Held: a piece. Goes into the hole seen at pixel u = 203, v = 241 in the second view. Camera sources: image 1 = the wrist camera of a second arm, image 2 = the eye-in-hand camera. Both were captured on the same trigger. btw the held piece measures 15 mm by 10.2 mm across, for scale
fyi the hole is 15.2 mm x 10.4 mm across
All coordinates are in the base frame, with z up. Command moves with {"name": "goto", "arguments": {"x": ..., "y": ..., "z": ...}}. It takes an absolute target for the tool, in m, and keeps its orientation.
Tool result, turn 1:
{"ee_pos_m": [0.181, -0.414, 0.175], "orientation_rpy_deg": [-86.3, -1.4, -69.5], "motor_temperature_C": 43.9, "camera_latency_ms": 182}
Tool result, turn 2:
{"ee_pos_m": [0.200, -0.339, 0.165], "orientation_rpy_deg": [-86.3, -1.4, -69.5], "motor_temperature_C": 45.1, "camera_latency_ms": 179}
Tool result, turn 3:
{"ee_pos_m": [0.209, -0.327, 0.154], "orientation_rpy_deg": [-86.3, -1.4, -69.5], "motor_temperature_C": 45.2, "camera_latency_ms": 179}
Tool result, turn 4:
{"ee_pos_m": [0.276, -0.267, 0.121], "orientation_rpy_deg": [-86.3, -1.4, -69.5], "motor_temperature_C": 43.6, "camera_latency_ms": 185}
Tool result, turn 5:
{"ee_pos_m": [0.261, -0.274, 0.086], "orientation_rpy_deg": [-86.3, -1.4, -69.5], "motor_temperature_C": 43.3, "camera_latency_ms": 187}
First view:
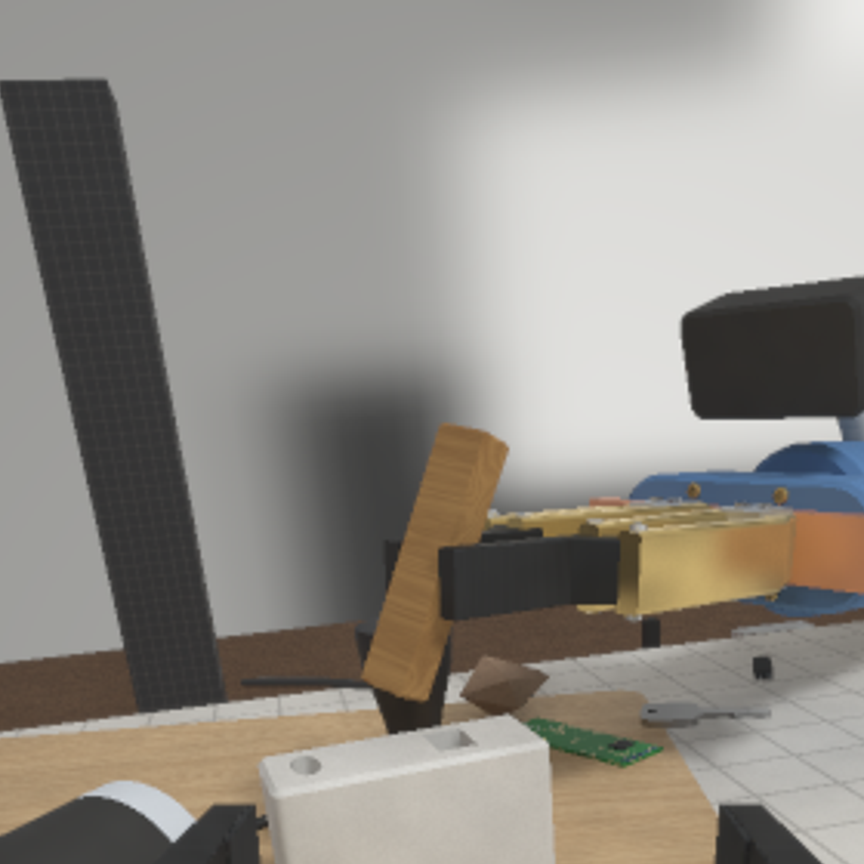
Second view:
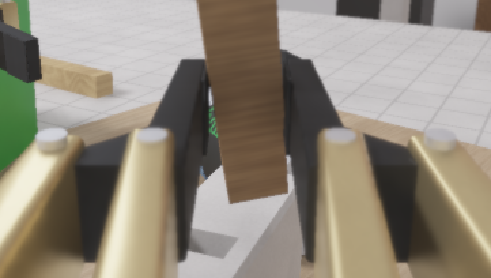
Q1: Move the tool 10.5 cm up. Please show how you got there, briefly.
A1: Now at [0.261, -0.274, 0.086]
Move by [0.000, 0.000, 0.105]
x: 0.261 + 0.000 = 0.261
y: -0.274 + 0.000 = -0.274
z: 0.086 + 0.105 = 0.191
Answer: {"name": "goto", "arguments": {"x": 0.261, "y": -0.274, "z": 0.191}}
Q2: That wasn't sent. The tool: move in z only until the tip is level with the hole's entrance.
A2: {"name": "goto", "arguments": {"x": 0.261, "y": -0.274, "z": 0.074}}
